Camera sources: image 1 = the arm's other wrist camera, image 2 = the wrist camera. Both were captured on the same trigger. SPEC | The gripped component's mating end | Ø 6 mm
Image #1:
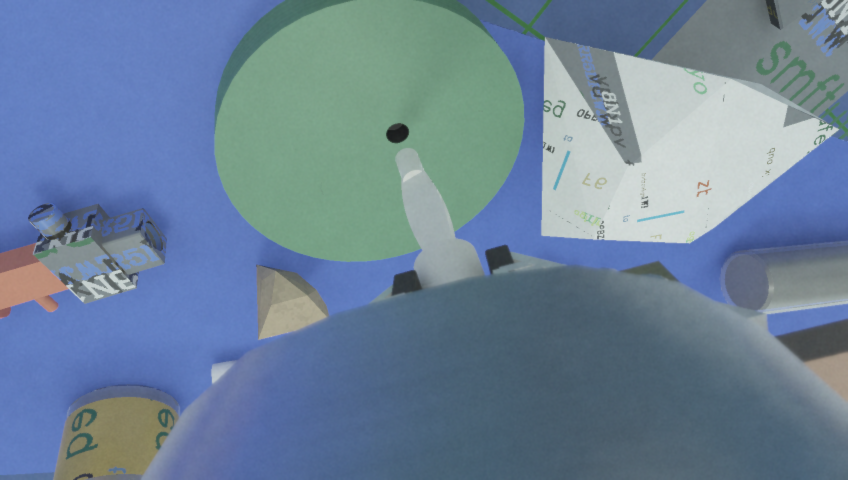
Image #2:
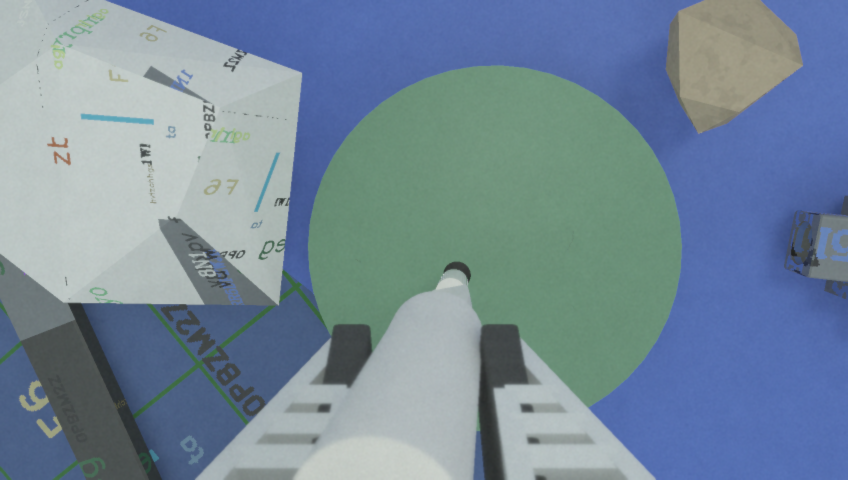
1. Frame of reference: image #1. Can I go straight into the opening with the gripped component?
Yes. It's lined up and straight, so slide it straight in.
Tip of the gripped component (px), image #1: [406, 157]
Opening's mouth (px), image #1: [397, 133]
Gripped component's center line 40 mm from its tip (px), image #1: [448, 269]
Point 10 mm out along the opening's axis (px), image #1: [405, 155]
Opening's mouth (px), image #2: [456, 275]
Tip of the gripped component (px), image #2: [453, 282]
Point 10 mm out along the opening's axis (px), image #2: [453, 284]
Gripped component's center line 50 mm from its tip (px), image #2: [426, 366]
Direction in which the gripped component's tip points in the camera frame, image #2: [0.12, -0.15, 0.98]
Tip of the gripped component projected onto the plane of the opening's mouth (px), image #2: [457, 273]
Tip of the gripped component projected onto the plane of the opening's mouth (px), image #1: [397, 134]
